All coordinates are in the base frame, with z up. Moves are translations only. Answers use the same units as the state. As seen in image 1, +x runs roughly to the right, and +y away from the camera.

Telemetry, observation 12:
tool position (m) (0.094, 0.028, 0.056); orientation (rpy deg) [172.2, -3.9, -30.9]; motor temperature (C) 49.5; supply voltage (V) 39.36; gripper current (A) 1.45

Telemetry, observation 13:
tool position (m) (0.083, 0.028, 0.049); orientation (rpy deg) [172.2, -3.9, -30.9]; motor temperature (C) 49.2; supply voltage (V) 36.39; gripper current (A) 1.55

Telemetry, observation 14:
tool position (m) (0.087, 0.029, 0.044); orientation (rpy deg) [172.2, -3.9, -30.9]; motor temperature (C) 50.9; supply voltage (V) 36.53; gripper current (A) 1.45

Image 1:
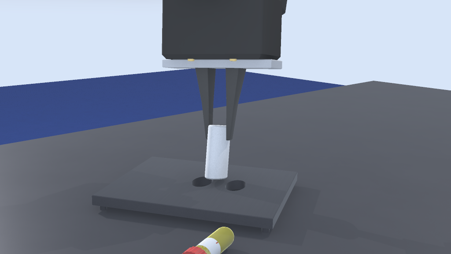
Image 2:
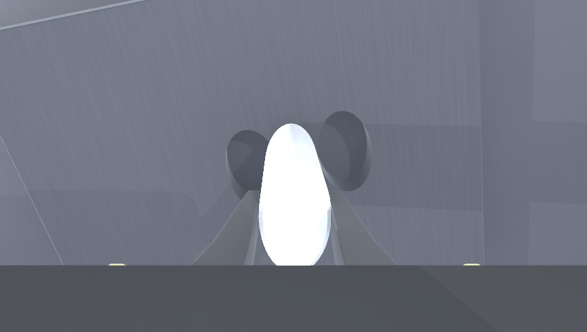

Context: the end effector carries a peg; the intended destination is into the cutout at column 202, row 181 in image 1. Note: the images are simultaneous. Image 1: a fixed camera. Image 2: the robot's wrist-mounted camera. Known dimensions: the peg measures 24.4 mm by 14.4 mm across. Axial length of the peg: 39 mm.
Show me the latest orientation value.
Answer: [172.2, -3.9, -30.9]

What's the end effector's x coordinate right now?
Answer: 0.087 m
